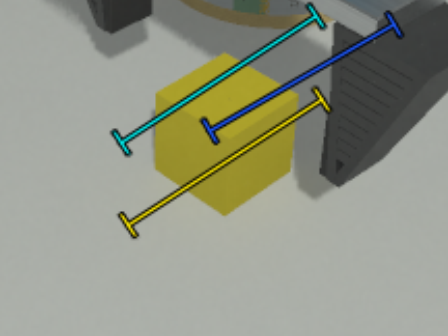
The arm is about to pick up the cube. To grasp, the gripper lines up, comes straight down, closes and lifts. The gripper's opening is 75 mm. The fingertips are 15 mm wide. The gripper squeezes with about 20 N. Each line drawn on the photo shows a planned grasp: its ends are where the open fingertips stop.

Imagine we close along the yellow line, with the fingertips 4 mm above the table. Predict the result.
It's held firmly, and lifts cleanly.
